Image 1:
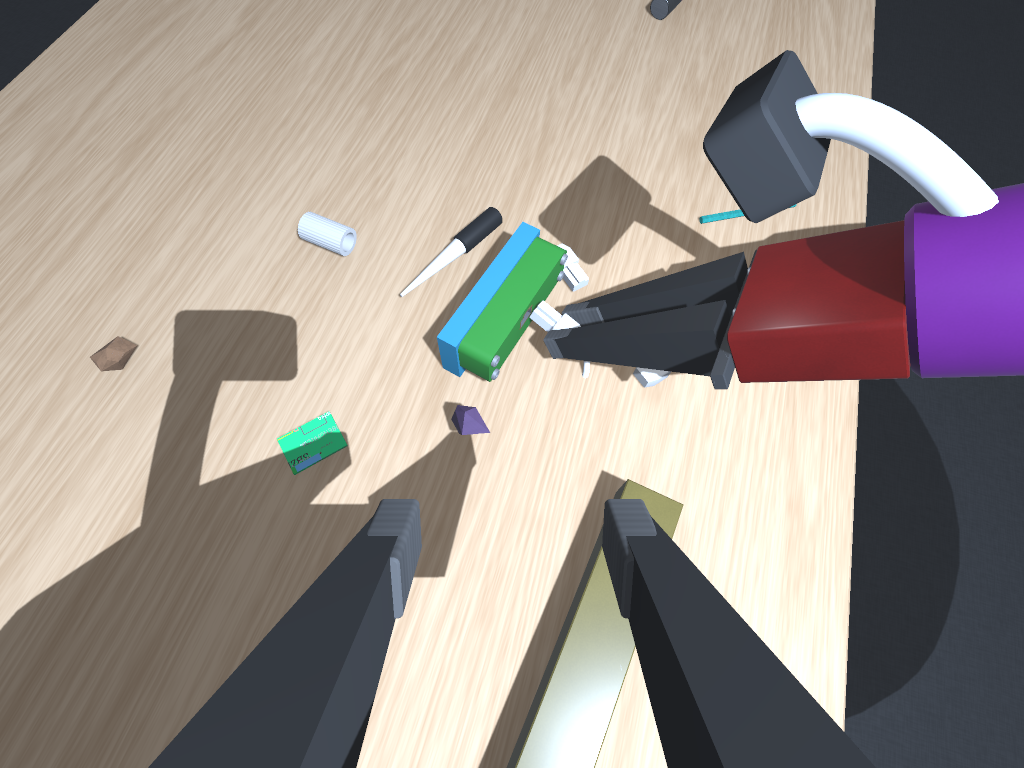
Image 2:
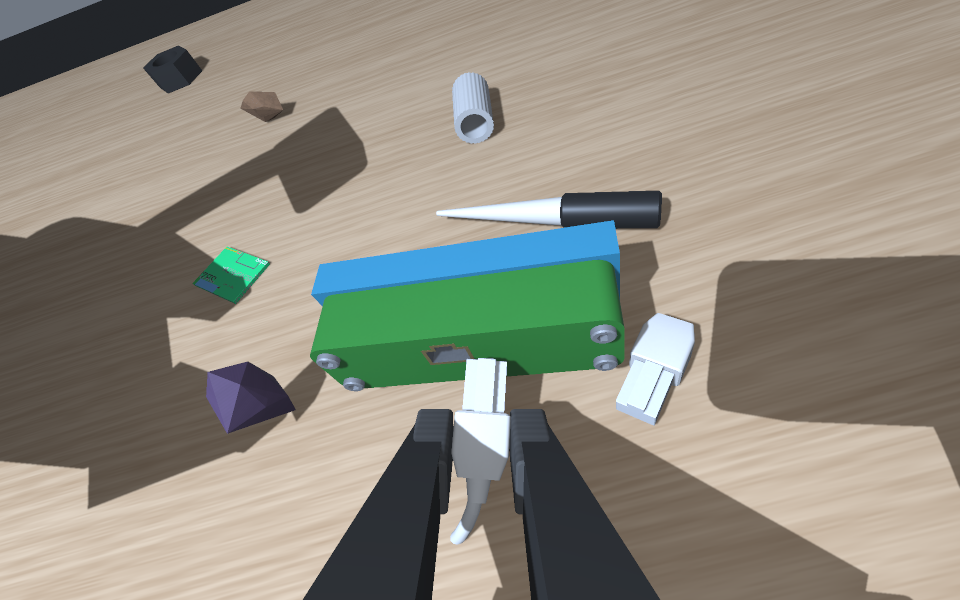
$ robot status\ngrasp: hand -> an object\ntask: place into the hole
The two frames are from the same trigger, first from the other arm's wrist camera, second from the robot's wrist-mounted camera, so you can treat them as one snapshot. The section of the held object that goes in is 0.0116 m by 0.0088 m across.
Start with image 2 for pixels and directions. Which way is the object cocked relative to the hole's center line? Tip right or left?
Right
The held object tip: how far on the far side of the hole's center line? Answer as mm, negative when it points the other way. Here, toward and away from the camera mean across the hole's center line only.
0.7
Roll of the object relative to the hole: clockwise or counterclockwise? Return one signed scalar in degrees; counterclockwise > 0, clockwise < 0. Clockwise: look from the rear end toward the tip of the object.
-14
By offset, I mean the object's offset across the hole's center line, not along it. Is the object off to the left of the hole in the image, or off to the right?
It's off to the right.
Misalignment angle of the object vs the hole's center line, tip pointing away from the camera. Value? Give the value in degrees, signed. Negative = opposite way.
-14
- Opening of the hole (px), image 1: [525, 317]
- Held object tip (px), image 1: [536, 308]
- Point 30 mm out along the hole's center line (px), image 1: [571, 340]
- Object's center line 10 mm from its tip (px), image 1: [549, 319]
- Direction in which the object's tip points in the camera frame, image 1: [-0.78, -0.63, 0.01]
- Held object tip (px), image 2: [486, 362]
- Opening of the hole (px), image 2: [448, 355]
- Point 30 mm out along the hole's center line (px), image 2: [440, 459]
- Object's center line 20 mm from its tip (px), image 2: [481, 432]
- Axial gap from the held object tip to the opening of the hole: 1.2 mm
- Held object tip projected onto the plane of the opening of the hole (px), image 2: [486, 358]
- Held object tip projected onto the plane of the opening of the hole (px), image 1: [534, 307]
